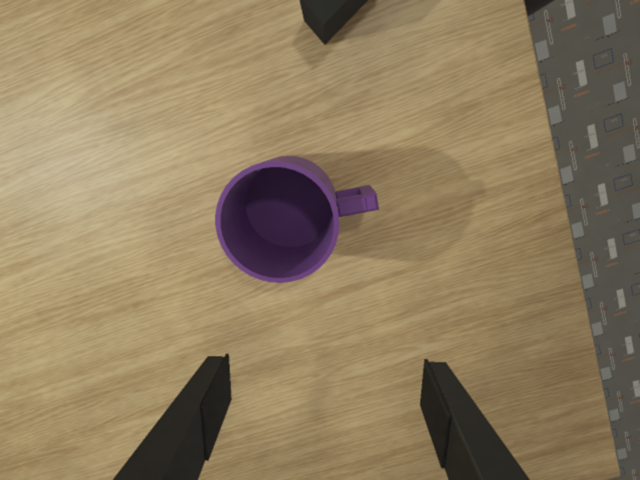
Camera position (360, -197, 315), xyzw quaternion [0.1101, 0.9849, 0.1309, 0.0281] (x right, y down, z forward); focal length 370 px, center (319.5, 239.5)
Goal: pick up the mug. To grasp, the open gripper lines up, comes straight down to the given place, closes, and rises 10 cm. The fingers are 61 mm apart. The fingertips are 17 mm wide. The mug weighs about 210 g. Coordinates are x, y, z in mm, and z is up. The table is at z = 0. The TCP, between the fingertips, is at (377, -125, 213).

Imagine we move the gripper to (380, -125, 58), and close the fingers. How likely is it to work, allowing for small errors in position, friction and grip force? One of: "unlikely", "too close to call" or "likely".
likely

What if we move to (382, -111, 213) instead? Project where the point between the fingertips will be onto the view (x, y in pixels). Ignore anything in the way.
(320, 416)

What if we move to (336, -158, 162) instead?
(405, 219)

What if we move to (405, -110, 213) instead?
(255, 431)

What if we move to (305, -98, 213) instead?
(563, 410)
